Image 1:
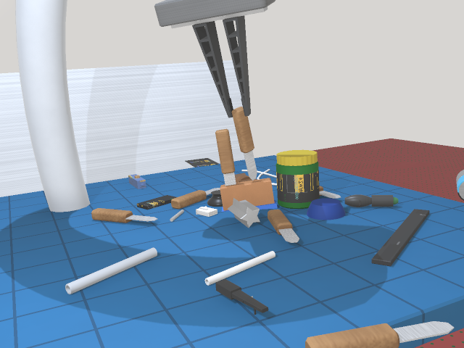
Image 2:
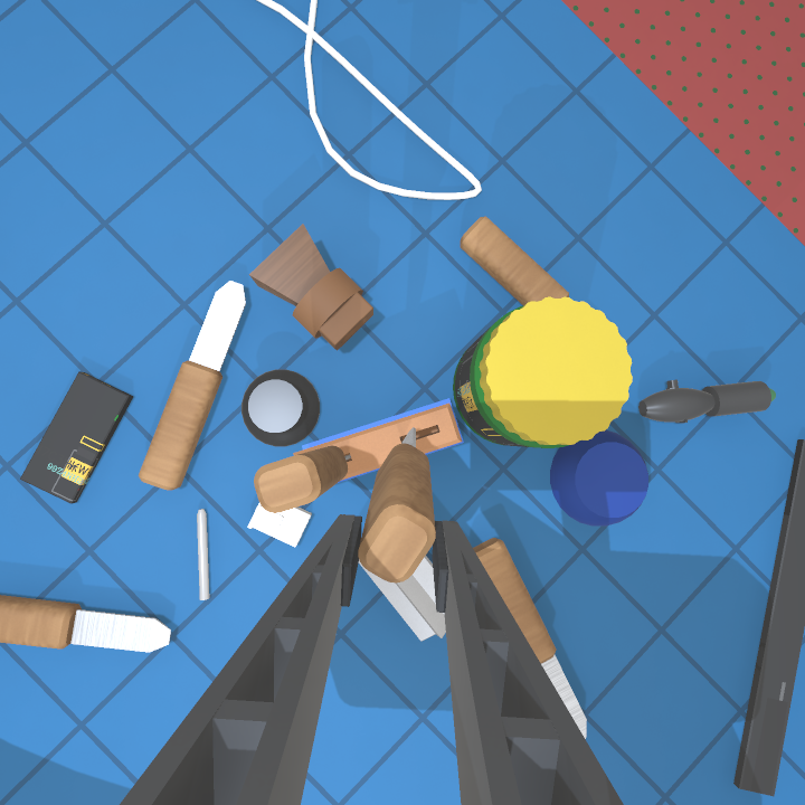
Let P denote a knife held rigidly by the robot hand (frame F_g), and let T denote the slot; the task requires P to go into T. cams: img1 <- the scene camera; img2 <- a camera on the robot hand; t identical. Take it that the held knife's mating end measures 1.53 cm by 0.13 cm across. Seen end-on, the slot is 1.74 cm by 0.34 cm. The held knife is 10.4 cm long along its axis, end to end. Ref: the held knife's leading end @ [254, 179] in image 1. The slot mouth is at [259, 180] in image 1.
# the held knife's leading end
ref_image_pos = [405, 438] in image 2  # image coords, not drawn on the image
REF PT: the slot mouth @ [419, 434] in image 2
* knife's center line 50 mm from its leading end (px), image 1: [246, 146]
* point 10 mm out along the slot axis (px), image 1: [257, 173]
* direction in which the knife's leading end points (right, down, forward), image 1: [0.22, 0.89, 0.39]
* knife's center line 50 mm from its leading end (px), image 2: [402, 474]
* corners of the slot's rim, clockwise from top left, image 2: [399, 436], [437, 424], [440, 432], [401, 444]
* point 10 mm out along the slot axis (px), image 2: [419, 435]
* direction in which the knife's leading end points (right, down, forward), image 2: [0.02, -0.17, 0.98]
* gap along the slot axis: 2.5 mm
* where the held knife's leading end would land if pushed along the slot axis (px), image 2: [405, 438]
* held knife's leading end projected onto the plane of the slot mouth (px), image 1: [254, 181]
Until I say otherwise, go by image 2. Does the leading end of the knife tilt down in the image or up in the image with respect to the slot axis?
up
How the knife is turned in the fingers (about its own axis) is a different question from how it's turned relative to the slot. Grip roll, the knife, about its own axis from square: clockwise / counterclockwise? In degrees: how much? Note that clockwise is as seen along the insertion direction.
clockwise, 29 degrees
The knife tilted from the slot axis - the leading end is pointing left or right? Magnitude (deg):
0 degrees
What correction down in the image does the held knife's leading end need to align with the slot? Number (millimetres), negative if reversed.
-1.7
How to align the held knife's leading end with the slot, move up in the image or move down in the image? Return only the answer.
up
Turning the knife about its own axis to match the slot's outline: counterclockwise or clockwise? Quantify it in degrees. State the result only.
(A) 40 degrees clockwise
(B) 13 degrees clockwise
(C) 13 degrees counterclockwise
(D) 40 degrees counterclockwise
A
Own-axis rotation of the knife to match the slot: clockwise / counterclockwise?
clockwise
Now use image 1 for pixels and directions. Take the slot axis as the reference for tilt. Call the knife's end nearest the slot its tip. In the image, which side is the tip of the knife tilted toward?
Right
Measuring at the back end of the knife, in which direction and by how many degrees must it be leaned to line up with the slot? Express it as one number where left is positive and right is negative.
-3°
